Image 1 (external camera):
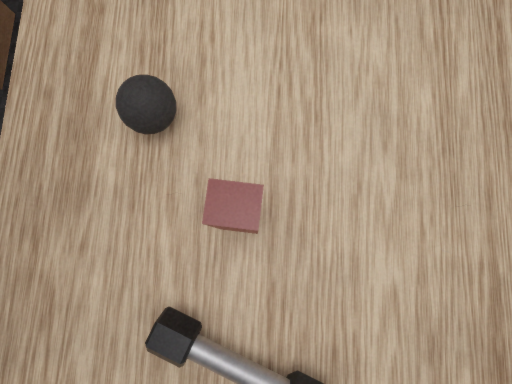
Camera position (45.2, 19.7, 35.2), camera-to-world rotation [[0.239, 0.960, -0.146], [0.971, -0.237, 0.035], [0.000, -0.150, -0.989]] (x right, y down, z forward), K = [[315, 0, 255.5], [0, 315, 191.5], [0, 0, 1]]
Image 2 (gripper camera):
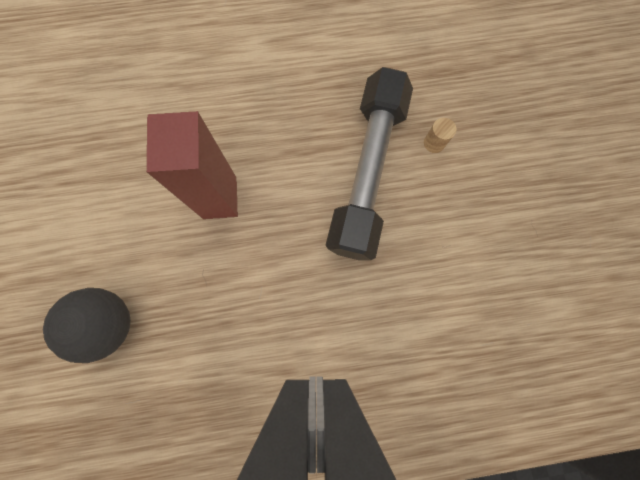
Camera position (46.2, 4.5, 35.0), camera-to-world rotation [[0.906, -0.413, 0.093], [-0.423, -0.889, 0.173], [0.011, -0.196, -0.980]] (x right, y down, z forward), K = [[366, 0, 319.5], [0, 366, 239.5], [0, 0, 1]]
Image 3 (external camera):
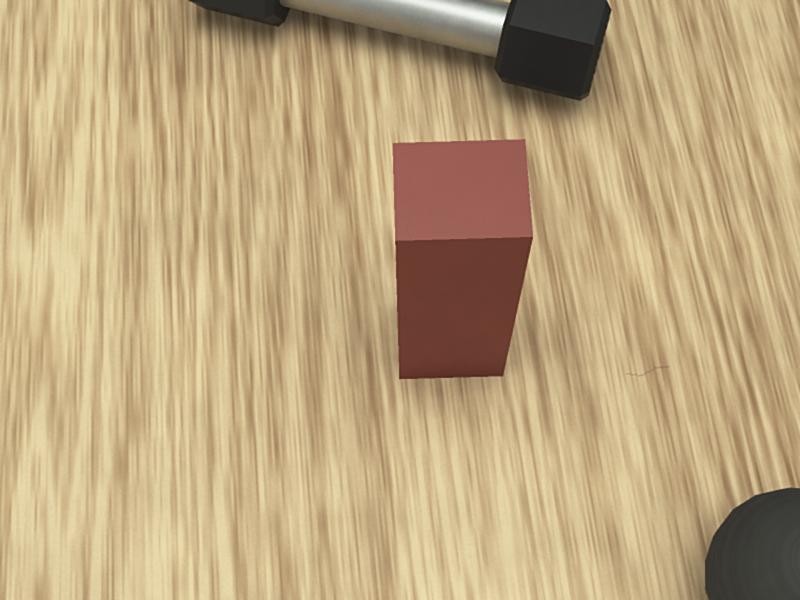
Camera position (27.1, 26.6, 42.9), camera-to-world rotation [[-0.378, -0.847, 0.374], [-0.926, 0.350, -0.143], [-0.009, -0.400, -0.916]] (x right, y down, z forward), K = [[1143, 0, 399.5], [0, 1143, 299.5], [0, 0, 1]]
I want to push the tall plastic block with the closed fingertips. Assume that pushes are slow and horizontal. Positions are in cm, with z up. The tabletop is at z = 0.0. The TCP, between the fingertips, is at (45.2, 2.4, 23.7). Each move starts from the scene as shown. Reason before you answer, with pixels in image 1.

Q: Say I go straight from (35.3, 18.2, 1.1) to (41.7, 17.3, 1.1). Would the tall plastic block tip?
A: Center of mass: (237, 211)
Path: (221, 156) to (226, 213)
The push is 1.1 cm up, and the edge of the base is 2.0 cm past the center of mass.
Tipping takes table friction over about 1.8, and most tables have less.
Answer: No

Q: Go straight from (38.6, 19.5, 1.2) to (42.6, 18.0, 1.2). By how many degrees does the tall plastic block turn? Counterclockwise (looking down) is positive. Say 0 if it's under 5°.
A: Center of mass: (237, 211)
Path: (239, 181) to (234, 219)
Looking along the push, its line passes 0.6 cm right of the center of mass.
Pushing on the right turns it counterclockwise.
Answer: 55
